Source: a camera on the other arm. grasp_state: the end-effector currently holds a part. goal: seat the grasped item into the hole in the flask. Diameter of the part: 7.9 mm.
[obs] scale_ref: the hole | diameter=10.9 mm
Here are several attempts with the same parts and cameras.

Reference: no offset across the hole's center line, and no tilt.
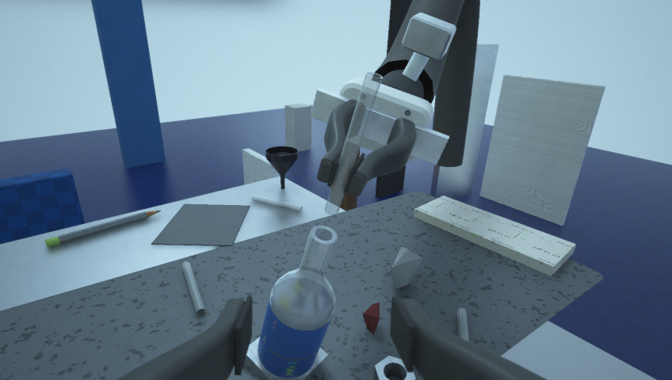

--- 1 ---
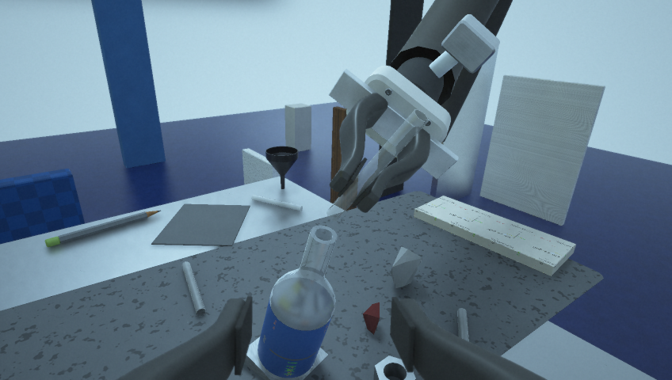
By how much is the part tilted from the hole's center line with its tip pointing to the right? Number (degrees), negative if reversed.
-17.4
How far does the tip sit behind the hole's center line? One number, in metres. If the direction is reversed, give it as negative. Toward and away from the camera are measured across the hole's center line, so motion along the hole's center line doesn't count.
+0.0010
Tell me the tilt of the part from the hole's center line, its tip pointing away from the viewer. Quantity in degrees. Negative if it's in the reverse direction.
+9.8
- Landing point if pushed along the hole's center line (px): (326, 234)

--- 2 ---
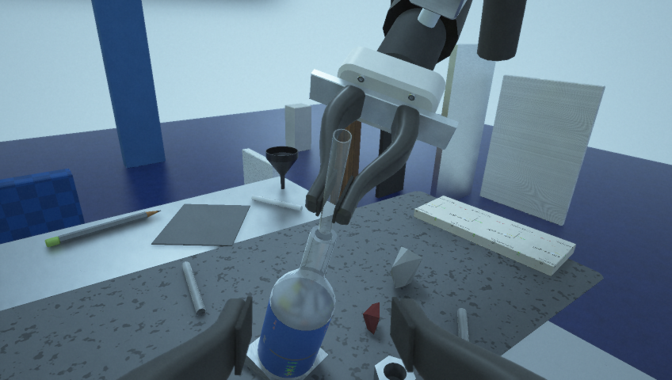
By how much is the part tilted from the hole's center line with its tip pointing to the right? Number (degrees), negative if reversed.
+3.5
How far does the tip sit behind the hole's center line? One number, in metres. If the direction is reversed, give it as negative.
+0.0001
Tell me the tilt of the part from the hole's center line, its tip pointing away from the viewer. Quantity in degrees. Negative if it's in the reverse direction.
+22.8
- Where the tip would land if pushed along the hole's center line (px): (323, 234)

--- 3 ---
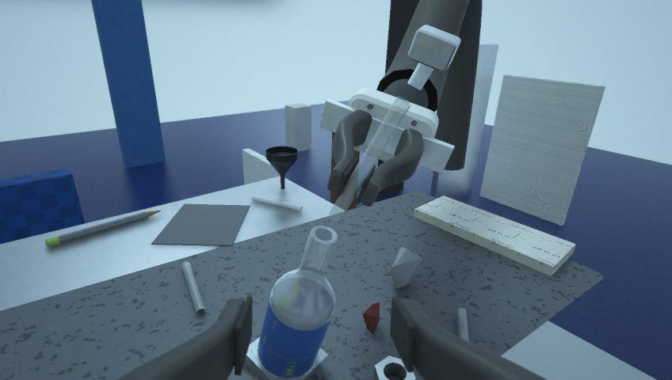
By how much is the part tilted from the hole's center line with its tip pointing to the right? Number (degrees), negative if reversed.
-10.1
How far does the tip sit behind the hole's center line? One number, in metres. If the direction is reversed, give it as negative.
+0.0061
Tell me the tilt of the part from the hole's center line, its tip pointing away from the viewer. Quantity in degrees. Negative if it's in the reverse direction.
+1.9
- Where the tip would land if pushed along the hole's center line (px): (330, 230)

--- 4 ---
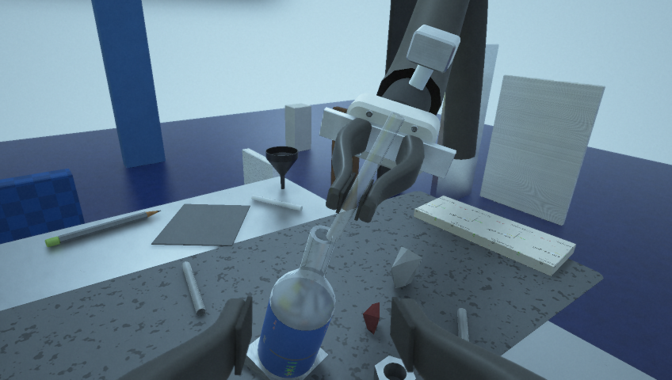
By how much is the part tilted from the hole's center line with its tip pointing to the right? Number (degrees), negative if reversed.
-8.6
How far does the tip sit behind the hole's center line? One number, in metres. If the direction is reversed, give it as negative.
-0.0039
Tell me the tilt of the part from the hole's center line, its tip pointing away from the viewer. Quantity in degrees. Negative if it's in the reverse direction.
-8.9
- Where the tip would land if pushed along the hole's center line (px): (331, 241)

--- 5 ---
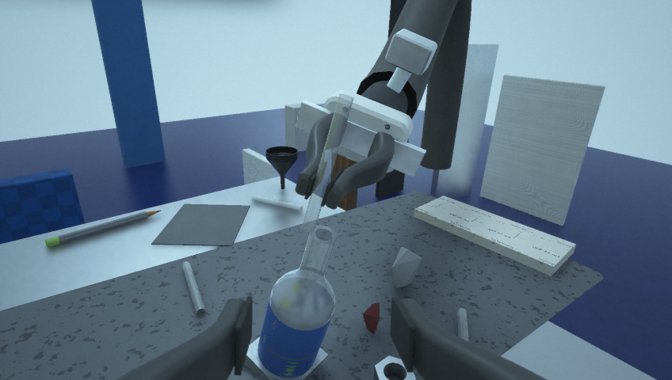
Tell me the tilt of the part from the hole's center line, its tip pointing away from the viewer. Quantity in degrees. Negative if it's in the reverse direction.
-15.1
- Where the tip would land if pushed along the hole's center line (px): (307, 230)

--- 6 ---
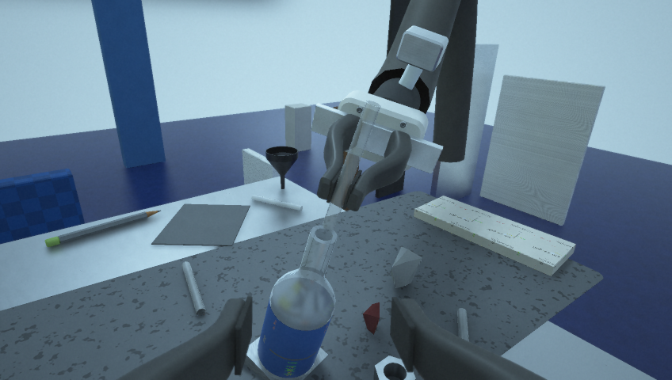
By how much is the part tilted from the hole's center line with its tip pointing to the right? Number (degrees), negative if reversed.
-2.0
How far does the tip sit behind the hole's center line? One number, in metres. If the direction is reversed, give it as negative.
+0.0071
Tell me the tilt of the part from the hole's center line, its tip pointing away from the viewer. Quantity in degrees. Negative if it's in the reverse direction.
-1.9
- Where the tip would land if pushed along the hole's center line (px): (327, 228)
